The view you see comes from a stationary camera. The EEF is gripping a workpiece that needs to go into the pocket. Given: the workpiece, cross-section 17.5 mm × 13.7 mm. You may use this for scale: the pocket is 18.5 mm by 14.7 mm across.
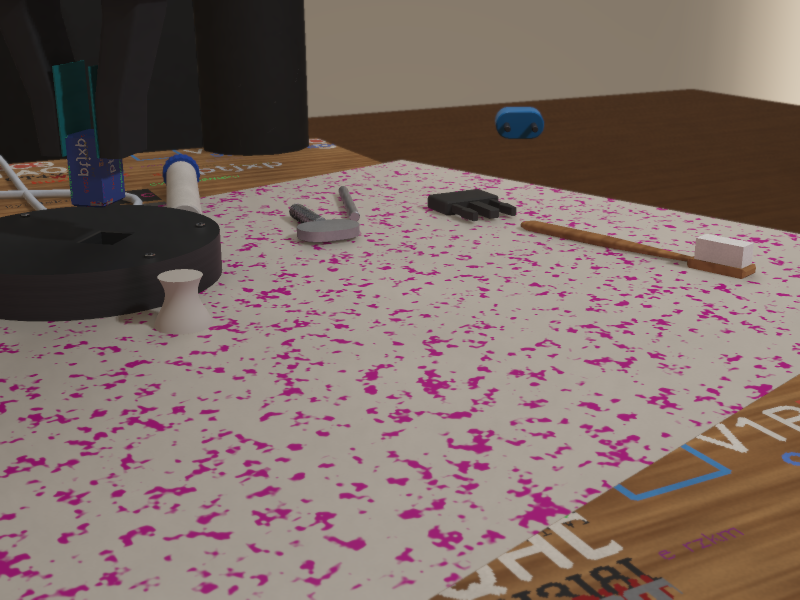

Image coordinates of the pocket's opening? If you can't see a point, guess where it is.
[106, 237]

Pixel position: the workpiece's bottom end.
[99, 202]

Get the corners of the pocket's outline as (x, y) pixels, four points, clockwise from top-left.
[77, 242], [100, 230], [133, 232], [112, 244]

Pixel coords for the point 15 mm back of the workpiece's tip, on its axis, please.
[95, 164]

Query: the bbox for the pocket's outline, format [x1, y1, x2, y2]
[77, 230, 133, 244]

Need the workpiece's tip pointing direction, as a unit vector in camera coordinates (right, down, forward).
[0.00, 0.95, 0.31]

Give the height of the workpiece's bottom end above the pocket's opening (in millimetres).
15 mm

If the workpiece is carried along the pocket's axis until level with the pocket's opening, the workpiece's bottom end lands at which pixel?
[102, 238]

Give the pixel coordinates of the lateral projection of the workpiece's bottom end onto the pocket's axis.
[102, 201]

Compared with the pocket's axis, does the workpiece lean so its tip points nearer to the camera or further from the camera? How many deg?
0°

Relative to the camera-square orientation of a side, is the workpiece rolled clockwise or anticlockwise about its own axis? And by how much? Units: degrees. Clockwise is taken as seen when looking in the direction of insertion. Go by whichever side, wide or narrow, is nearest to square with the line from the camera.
clockwise, 29°

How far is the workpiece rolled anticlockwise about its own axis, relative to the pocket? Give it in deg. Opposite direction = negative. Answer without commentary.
0

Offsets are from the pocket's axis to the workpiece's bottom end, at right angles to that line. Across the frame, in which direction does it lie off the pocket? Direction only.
left

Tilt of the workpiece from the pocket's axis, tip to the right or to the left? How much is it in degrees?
left, 1°
